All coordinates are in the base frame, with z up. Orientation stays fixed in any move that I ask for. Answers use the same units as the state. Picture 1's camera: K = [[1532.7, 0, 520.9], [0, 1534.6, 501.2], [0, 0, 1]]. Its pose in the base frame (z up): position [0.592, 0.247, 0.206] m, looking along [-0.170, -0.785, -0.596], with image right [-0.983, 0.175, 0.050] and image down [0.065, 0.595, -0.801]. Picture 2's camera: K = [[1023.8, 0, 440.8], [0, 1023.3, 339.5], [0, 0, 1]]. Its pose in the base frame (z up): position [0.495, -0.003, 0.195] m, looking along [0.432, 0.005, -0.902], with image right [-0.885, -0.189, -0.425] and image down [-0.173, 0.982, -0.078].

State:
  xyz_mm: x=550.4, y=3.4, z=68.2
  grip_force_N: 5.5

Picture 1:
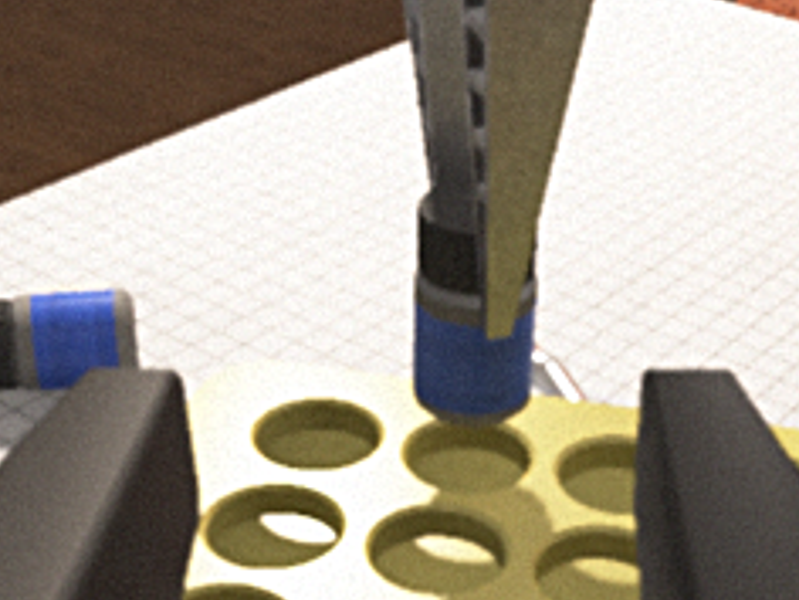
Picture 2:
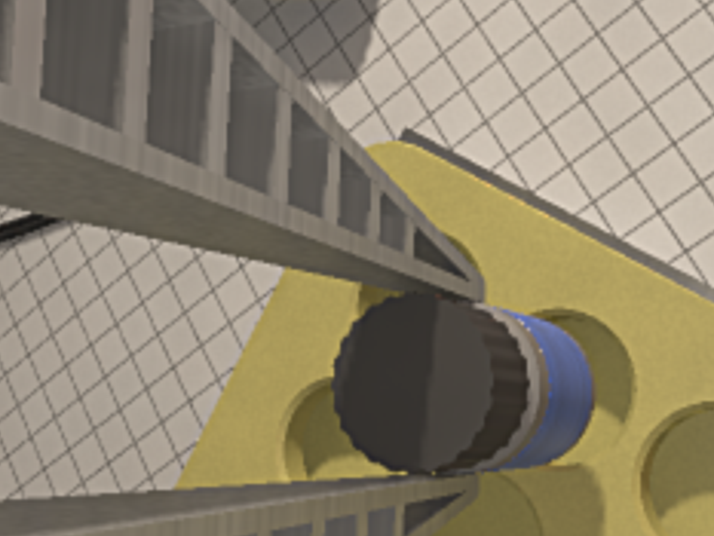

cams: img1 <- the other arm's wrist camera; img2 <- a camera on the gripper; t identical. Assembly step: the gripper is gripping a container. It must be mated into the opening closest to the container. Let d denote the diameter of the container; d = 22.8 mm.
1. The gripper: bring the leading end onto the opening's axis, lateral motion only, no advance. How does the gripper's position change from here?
x=0.1, y=-0.9, z=0.0

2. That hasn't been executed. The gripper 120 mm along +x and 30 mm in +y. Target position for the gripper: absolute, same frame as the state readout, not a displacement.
x=670.4, y=33.4, z=68.2

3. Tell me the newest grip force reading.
5.5 N
